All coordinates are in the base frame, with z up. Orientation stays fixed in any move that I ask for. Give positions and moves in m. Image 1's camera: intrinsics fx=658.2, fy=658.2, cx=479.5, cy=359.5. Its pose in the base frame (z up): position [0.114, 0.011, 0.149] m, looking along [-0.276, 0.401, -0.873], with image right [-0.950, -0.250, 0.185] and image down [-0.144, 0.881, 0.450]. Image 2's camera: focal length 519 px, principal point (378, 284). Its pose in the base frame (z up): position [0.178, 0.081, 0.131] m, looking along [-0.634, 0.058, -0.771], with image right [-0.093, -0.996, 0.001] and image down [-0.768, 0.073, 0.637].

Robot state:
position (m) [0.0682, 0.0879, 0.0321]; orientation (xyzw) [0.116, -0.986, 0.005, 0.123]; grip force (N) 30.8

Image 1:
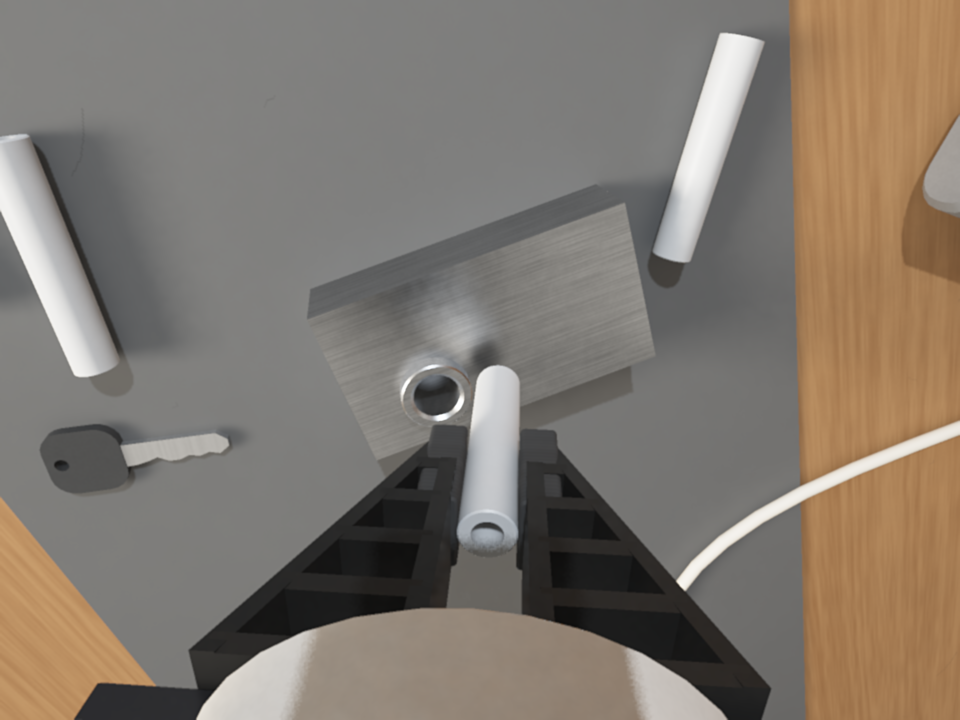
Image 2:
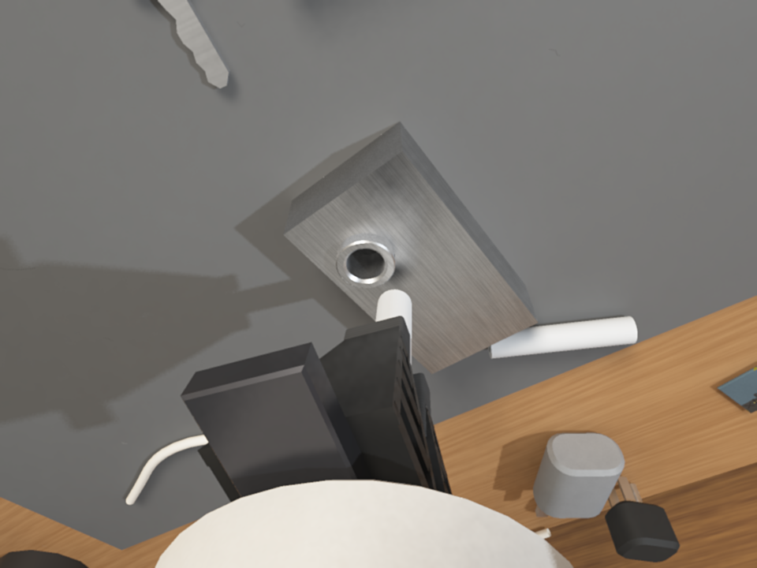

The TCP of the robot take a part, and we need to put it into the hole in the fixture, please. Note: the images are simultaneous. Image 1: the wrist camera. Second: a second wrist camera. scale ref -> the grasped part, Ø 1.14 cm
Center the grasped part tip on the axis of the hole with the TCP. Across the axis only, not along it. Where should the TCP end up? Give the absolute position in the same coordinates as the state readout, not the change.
[0.0825, 0.0963, 0.0321]
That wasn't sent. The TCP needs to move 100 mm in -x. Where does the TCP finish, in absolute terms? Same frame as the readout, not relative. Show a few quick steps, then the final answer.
Now at [0.0682, 0.0879, 0.0321]
Move by [-0.1000, 0.0000, 0.0000]
x: 0.0682 - 0.1000 = -0.0318
y: 0.0879 + 0.0000 = 0.0879
z: 0.0321 + 0.0000 = 0.0321
So: [-0.0318, 0.0879, 0.0321]
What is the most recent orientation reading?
[0.116, -0.986, 0.005, 0.123]
